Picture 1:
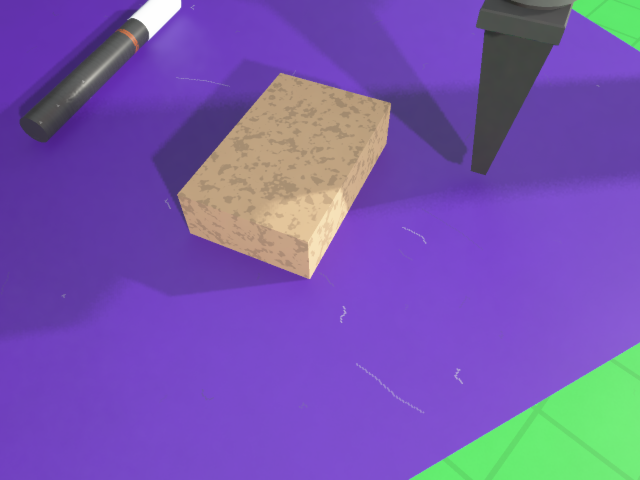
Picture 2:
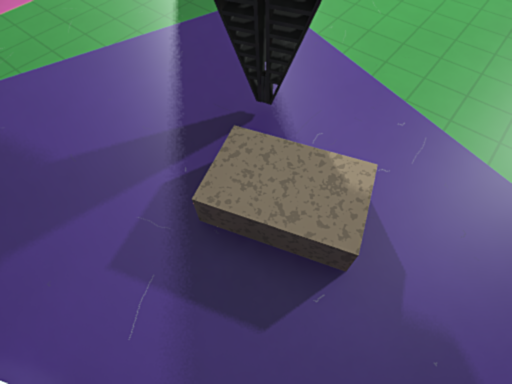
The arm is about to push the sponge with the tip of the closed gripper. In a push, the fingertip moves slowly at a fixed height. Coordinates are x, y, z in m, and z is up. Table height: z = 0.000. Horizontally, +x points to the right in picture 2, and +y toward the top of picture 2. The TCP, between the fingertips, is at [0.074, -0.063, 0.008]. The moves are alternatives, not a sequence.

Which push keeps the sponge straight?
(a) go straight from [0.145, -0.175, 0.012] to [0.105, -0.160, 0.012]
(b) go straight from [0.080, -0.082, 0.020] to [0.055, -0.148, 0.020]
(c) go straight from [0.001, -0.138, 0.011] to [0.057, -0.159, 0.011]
(a)
